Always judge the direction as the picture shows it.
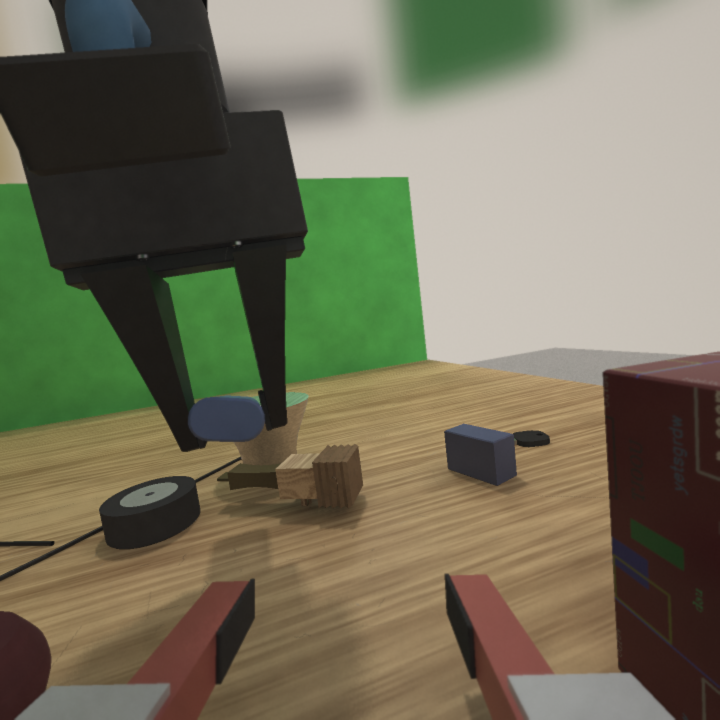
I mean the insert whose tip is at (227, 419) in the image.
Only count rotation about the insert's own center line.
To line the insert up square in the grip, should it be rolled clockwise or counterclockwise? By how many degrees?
17.1 degrees counterclockwise
